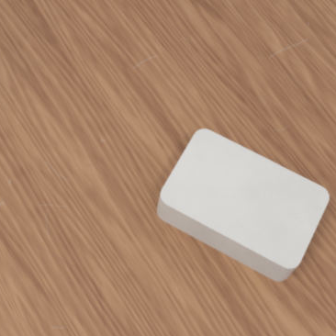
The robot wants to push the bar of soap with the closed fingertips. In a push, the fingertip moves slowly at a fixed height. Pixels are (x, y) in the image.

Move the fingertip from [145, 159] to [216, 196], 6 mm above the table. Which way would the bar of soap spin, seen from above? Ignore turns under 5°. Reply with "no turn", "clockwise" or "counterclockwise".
no turn
